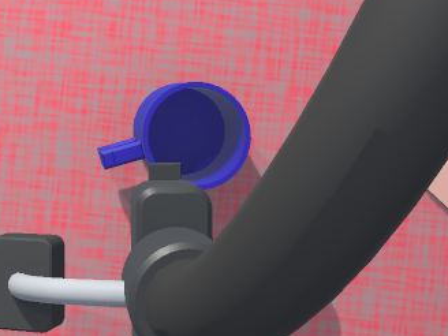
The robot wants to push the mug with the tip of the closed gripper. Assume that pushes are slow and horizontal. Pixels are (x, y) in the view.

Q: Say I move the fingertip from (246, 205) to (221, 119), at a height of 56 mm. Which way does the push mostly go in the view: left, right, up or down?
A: up

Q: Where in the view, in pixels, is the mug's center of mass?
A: (178, 135)

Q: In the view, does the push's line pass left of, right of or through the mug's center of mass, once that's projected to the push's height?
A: Right of it

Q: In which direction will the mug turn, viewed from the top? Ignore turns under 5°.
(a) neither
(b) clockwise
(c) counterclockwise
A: c
